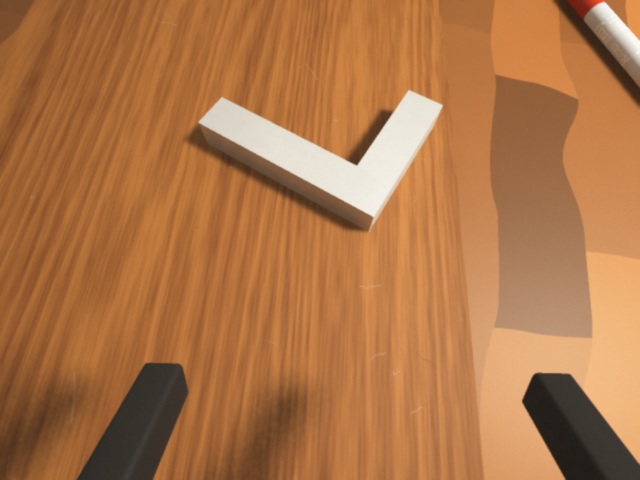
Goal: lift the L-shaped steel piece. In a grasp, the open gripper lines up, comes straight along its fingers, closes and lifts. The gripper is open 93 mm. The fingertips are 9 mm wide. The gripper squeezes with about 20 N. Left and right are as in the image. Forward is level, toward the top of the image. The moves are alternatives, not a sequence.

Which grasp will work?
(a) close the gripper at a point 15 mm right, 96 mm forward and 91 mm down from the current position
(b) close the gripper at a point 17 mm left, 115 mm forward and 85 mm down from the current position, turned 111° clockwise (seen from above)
(b)

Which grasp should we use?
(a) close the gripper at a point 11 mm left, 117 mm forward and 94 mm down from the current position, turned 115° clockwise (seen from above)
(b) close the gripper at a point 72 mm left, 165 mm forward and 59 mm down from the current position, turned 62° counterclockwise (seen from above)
(a)

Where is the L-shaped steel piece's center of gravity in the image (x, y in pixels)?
(331, 156)

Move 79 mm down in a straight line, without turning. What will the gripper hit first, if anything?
Nothing

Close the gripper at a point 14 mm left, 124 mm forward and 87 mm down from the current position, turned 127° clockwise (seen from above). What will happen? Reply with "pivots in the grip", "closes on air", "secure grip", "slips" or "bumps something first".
secure grip
